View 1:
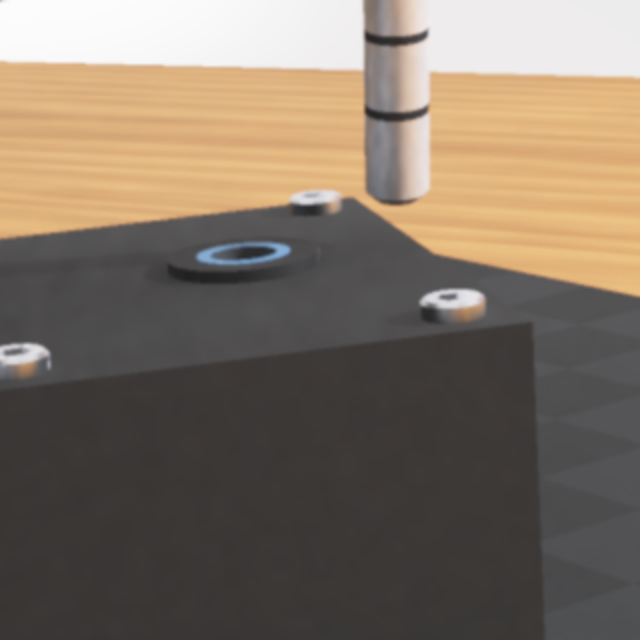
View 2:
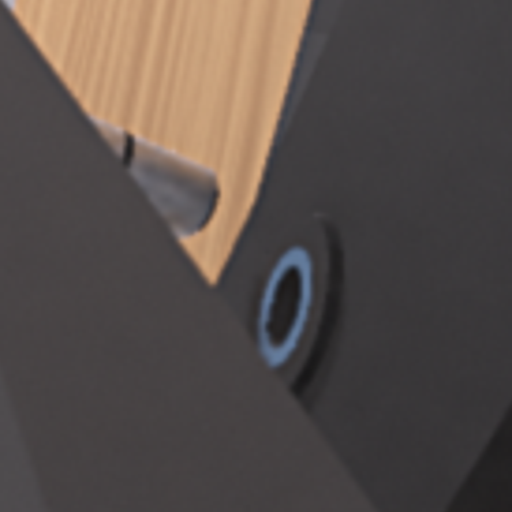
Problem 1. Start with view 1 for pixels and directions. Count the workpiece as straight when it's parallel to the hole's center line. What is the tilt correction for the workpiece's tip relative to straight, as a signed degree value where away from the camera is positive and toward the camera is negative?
-10°
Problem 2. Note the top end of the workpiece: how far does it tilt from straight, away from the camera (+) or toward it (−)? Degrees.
-10°
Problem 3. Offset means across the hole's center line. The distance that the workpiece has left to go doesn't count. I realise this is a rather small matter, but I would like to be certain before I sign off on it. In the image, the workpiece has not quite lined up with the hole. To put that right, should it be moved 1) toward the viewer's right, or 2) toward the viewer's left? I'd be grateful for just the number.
2
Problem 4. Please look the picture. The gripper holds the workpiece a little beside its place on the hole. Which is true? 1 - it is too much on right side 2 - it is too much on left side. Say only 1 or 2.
1
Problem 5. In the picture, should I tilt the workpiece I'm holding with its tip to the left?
No
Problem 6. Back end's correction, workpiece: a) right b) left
b
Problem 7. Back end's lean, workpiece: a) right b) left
a
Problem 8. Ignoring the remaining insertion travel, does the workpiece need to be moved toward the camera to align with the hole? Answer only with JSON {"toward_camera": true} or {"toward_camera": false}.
{"toward_camera": true}
